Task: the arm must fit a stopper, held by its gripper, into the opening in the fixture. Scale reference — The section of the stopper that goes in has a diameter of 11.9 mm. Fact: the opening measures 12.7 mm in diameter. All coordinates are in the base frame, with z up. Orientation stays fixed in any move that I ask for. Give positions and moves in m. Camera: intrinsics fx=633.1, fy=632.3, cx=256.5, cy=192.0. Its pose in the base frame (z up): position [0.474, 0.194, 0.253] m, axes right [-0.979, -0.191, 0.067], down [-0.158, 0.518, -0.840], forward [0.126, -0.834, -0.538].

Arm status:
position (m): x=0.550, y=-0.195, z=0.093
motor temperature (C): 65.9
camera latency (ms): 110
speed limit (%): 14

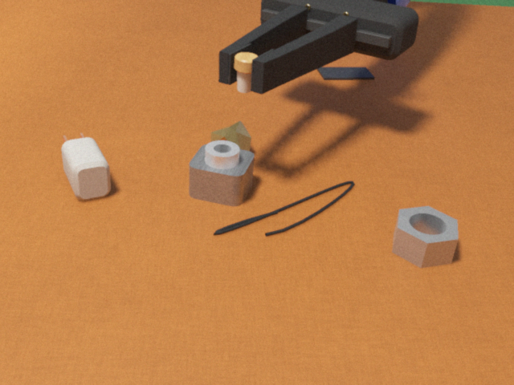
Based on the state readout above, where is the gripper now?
x=0.550, y=-0.195, z=0.093
